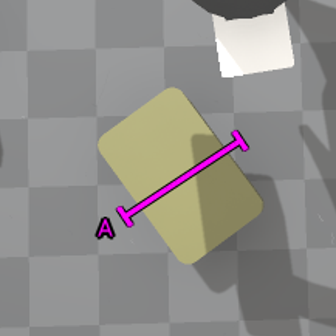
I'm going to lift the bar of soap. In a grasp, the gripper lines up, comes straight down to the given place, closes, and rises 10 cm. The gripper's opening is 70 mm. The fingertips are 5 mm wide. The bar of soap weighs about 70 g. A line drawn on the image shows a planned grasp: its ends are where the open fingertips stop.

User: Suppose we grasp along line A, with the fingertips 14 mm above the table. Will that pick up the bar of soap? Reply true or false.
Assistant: true
